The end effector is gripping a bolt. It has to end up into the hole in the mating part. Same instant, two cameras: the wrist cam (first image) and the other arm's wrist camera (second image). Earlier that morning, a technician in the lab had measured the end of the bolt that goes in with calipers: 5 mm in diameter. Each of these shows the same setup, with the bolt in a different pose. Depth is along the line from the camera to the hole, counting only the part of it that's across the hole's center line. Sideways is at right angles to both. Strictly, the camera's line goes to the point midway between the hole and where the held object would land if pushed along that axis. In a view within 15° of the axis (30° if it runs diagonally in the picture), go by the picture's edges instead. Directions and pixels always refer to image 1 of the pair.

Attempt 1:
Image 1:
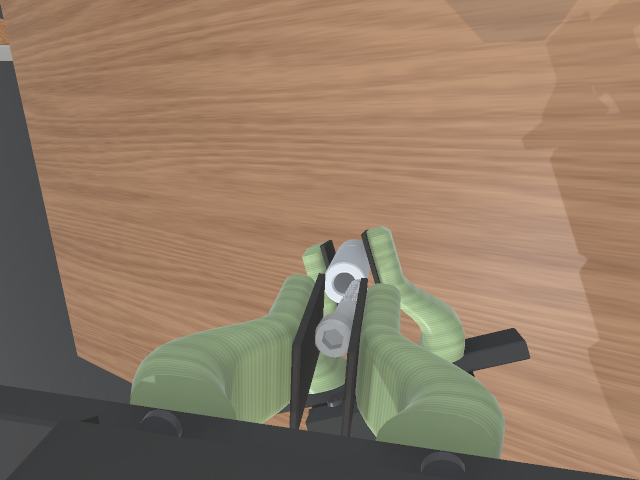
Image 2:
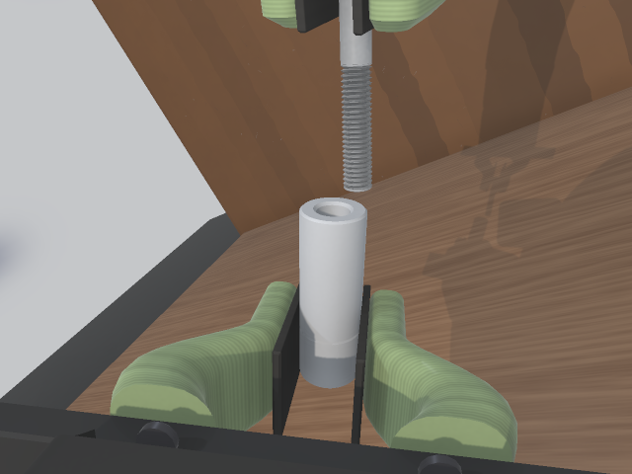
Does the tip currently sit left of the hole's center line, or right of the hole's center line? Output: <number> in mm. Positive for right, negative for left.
+4.1
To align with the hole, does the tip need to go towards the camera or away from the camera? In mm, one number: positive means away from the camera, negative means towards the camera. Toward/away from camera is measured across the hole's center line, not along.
+1.4

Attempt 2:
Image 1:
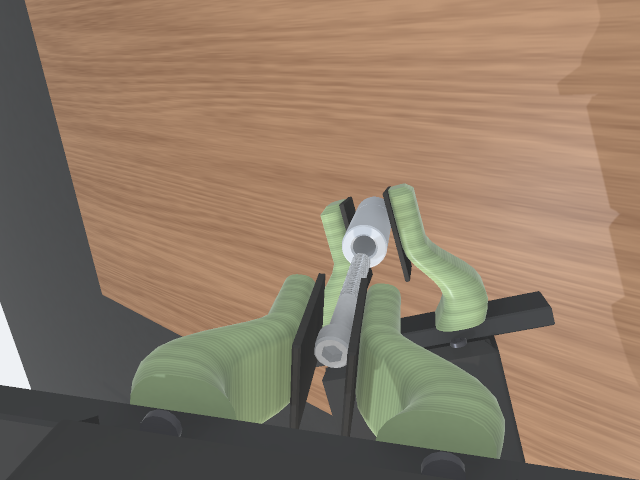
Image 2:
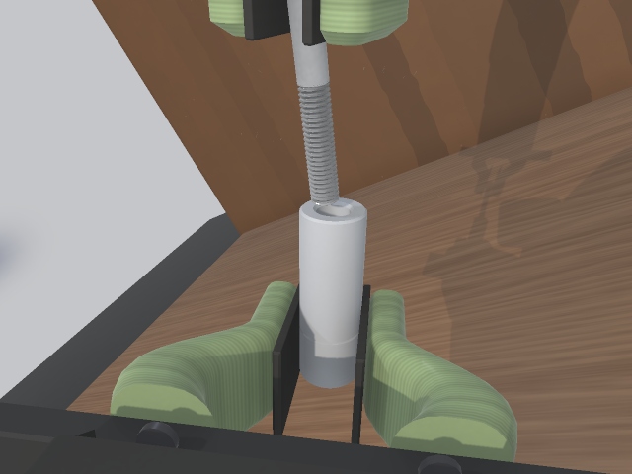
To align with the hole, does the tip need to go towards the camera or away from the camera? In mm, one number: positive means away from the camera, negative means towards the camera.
-2.9

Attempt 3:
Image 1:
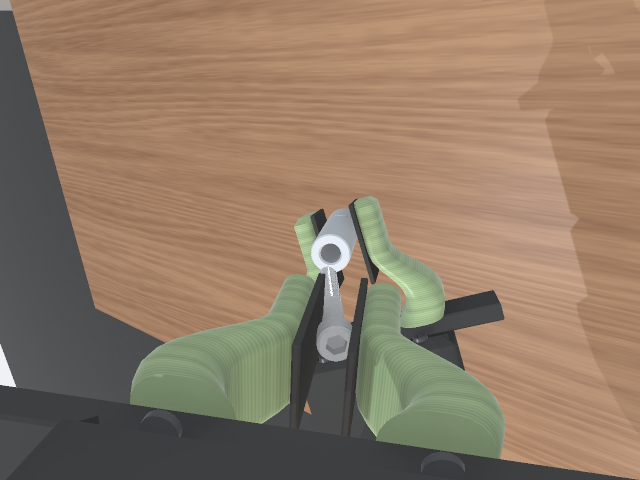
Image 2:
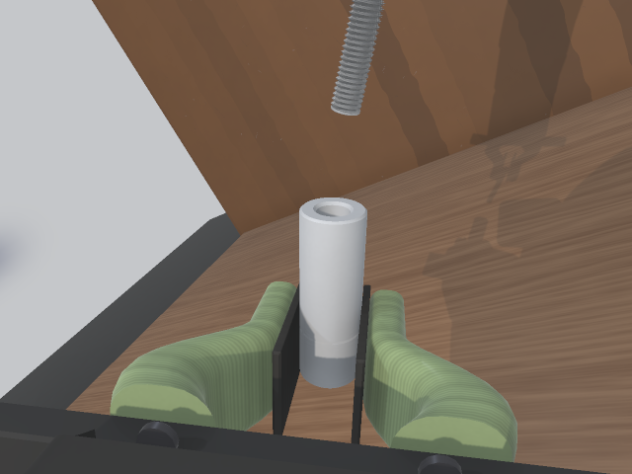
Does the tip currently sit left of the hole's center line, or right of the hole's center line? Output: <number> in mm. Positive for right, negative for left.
+1.7

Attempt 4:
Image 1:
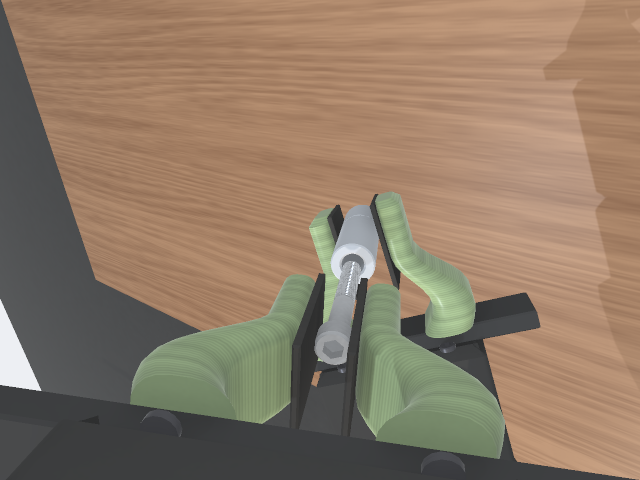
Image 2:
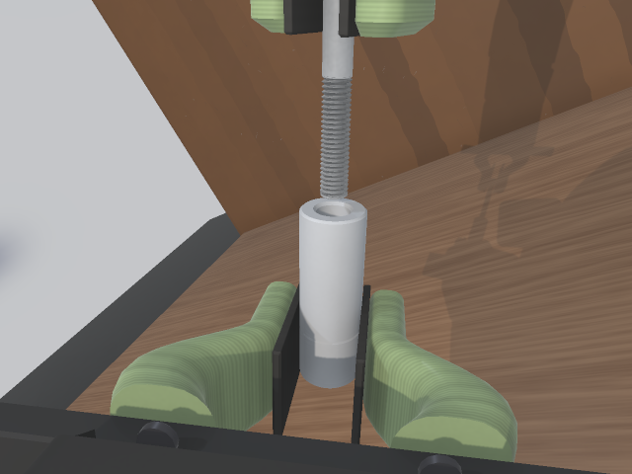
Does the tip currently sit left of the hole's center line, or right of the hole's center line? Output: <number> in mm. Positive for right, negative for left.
0.0
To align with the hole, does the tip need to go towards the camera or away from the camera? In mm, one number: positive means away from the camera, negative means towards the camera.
0.0

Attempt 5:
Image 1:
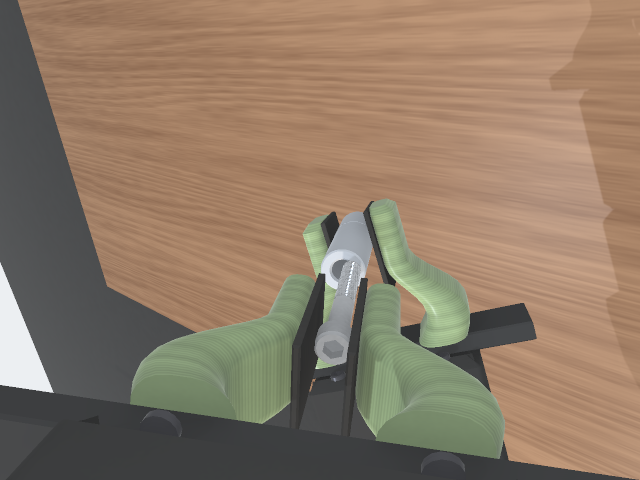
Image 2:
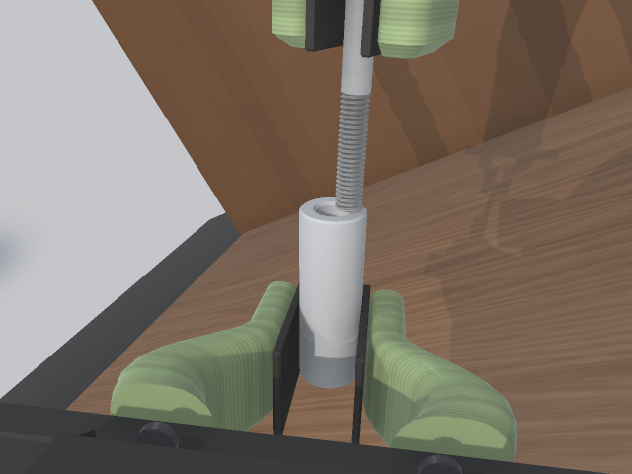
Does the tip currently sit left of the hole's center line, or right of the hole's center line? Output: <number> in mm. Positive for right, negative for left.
+2.1
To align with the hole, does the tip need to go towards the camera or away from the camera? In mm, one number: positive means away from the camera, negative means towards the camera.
+1.6

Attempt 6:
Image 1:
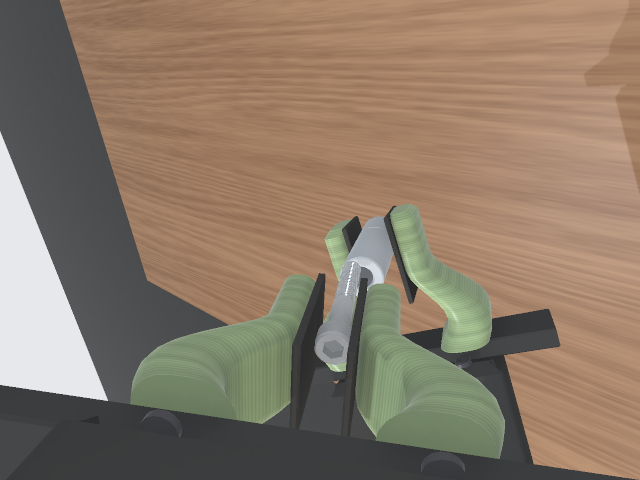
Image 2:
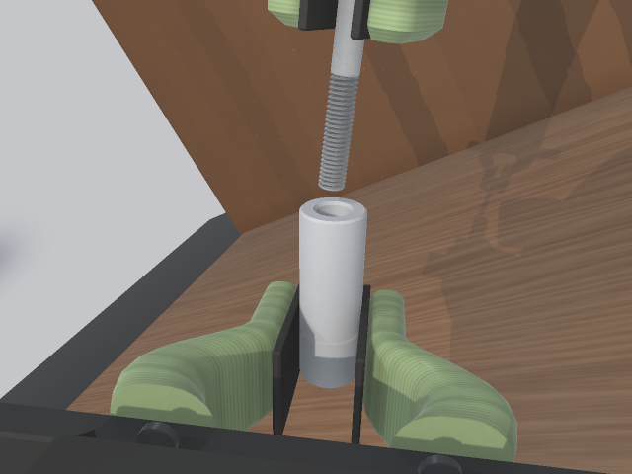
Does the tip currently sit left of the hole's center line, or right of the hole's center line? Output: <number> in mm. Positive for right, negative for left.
-3.4
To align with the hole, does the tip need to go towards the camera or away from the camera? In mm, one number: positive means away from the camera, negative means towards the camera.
+2.6
